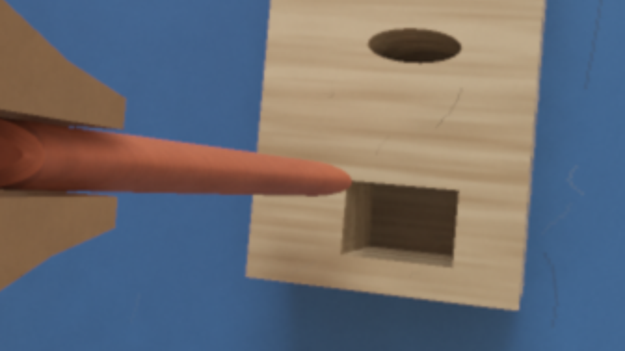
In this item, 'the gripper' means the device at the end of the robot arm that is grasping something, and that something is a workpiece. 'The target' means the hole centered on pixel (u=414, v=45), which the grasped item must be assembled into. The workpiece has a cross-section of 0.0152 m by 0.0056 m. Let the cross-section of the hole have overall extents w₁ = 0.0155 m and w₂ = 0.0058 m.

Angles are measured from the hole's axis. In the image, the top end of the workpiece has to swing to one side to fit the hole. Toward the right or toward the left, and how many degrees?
Toward the right, 4°
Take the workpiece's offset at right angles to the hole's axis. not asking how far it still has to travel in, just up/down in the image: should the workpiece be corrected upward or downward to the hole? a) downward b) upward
b
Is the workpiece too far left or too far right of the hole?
left
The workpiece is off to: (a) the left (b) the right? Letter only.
a
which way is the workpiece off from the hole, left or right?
left
